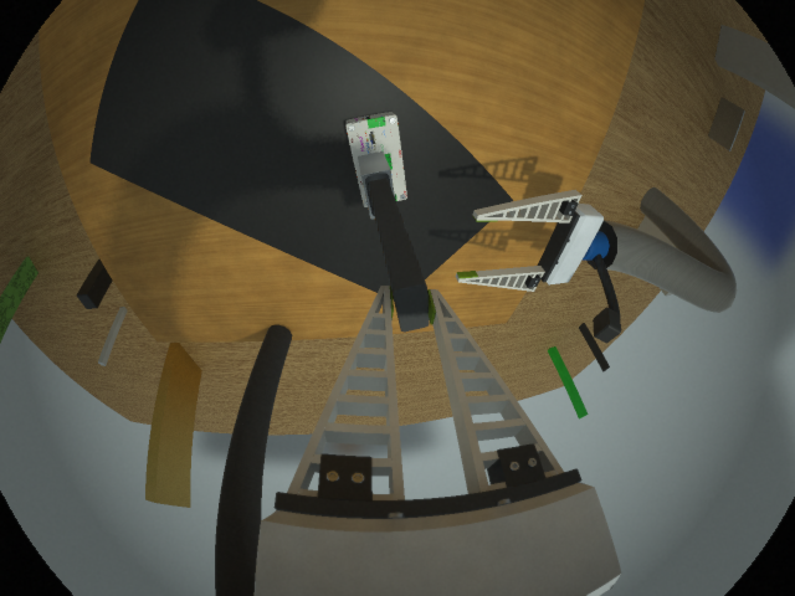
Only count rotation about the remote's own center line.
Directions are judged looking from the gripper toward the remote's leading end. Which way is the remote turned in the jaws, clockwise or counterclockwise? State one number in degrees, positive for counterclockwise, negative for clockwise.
15

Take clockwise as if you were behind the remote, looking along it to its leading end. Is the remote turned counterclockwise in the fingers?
yes
